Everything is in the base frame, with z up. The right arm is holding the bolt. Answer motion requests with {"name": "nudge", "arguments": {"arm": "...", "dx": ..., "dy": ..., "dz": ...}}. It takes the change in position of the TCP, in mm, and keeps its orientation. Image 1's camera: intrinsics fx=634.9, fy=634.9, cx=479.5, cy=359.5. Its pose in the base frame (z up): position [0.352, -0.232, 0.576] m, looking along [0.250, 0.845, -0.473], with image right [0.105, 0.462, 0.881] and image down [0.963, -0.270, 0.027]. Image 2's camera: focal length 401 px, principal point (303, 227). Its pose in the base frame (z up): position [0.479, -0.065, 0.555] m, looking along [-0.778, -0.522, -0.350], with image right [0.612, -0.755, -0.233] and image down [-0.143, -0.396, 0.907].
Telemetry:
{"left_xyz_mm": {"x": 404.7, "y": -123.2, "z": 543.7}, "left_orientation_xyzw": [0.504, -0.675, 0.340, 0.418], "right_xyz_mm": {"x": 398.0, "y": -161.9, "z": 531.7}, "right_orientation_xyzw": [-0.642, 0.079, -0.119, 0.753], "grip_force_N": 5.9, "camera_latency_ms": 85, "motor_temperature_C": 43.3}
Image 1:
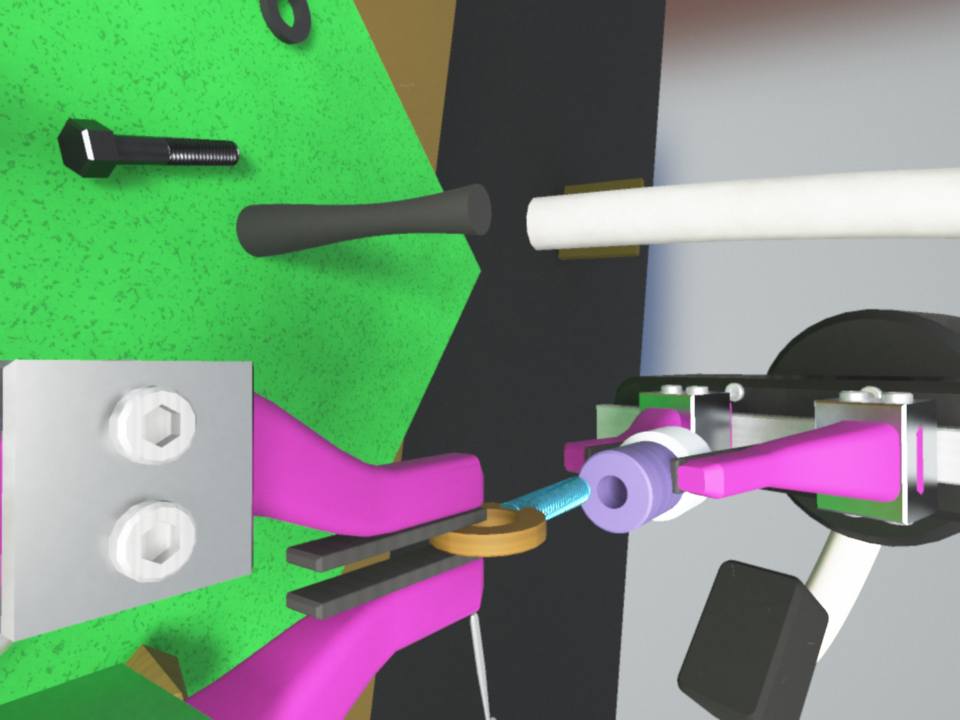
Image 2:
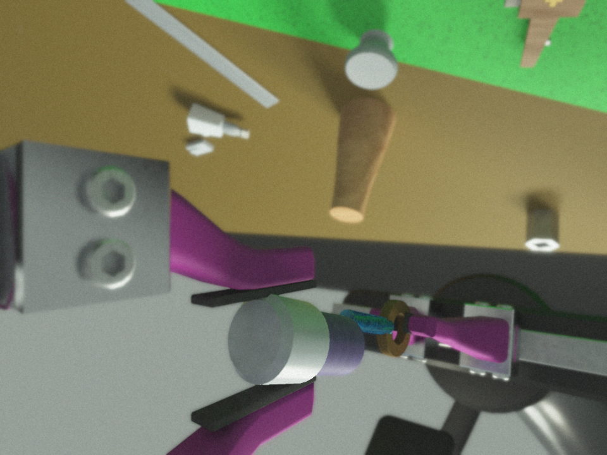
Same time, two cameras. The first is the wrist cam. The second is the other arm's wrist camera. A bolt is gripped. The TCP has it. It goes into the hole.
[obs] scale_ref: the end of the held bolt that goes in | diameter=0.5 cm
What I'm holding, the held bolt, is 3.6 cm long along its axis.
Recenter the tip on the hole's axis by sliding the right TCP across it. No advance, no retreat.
{"name": "nudge", "arguments": {"arm": "right", "dx": -0.8, "dy": -0.8, "dz": 6.3}}

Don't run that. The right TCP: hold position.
{"name": "nudge", "arguments": {"arm": "right", "dx": 0.0, "dy": 0.0, "dz": 0.0}}
